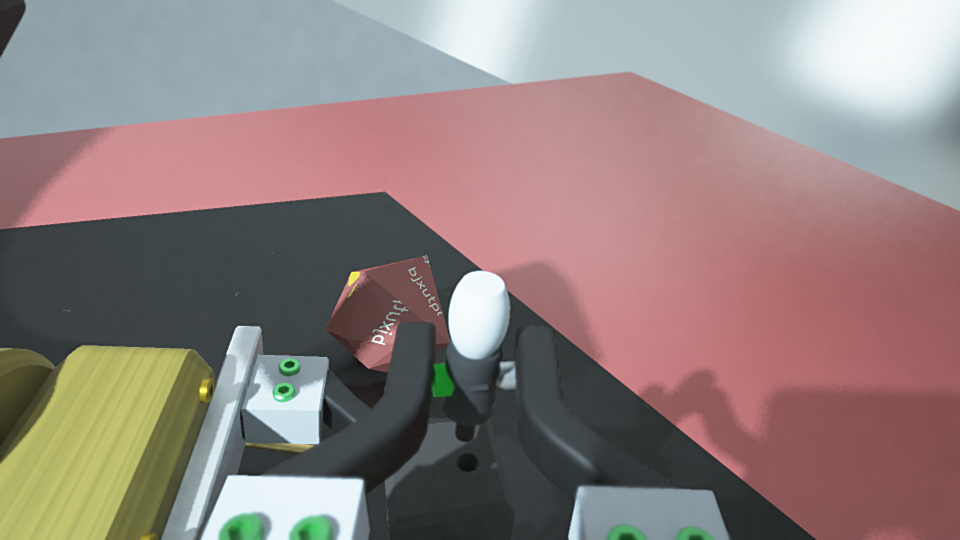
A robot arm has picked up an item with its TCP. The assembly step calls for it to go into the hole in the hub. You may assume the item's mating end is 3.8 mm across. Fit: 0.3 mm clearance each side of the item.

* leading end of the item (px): (464, 434)
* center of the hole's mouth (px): (467, 462)
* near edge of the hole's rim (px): (467, 471)
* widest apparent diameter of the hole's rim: 22 px
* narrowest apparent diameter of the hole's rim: 18 px
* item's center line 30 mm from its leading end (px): (479, 314)
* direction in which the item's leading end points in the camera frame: [-0.09, 0.81, 0.57]
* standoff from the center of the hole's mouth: 6 mm
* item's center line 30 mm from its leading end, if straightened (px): (471, 314)
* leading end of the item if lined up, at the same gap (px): (468, 441)
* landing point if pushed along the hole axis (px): (463, 455)
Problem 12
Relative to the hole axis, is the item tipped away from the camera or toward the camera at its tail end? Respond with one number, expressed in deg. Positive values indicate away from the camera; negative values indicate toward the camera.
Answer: 0
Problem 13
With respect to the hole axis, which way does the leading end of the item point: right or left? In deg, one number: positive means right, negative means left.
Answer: -2
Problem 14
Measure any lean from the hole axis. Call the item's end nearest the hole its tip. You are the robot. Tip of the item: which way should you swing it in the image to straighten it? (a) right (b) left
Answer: a
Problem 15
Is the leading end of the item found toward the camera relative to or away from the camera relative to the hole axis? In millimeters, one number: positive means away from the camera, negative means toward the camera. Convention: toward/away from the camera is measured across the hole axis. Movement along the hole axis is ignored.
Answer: 2
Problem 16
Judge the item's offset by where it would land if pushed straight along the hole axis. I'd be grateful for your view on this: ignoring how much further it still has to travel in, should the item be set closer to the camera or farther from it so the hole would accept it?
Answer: closer
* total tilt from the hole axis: 2 deg
